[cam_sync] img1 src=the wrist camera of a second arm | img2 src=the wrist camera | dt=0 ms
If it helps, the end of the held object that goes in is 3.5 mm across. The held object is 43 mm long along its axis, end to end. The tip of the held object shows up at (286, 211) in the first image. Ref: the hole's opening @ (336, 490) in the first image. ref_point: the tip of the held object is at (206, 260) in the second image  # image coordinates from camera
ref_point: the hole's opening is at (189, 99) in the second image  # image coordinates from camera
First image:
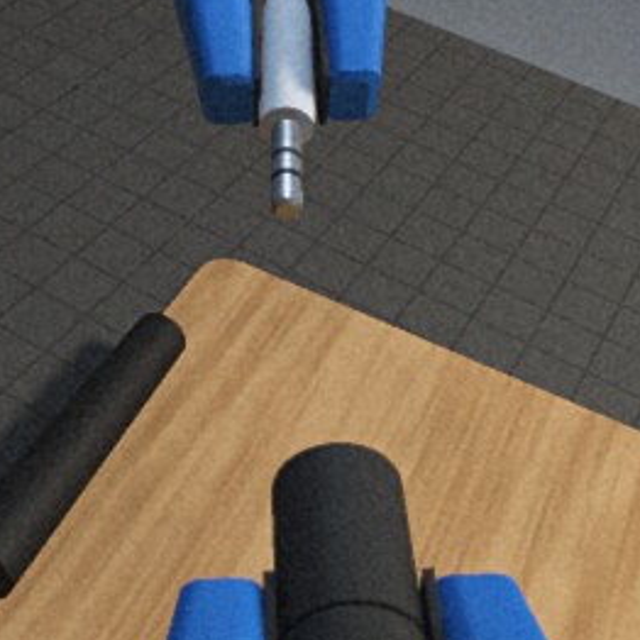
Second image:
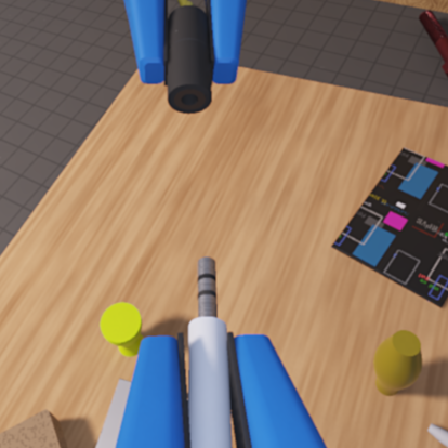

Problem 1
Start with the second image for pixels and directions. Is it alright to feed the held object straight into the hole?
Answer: No. Tilt the held object's back end 11° away from the viewer, pivoting on its tip. Move the held object 2.4 mm to the left. Then guide it straight in.
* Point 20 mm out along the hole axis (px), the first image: (321, 332)
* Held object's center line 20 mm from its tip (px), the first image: (286, 95)
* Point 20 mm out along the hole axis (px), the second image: (191, 169)
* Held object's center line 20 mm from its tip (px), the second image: (208, 359)
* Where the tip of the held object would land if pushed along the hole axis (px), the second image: (199, 100)
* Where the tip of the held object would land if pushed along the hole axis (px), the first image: (306, 493)
